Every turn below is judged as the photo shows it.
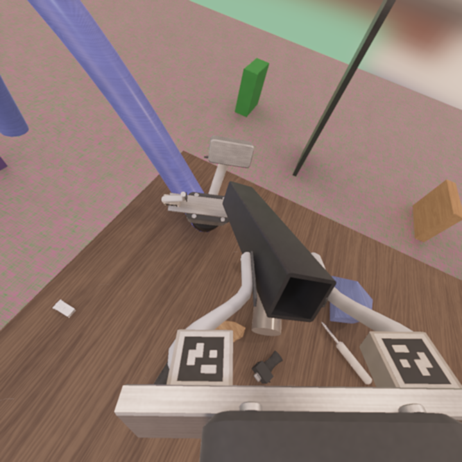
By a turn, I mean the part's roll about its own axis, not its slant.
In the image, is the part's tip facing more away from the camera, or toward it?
away

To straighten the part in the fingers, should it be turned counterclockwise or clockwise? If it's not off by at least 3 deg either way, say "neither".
counterclockwise
